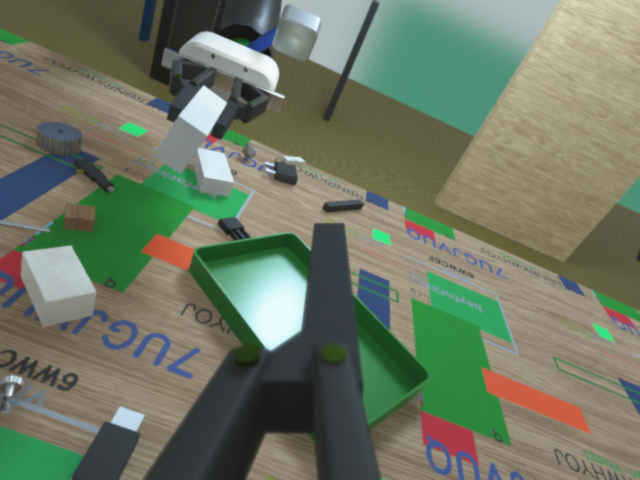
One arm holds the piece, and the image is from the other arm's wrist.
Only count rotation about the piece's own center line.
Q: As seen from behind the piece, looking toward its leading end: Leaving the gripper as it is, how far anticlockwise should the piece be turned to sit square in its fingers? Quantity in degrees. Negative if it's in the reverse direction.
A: -17

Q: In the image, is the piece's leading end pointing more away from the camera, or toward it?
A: Toward
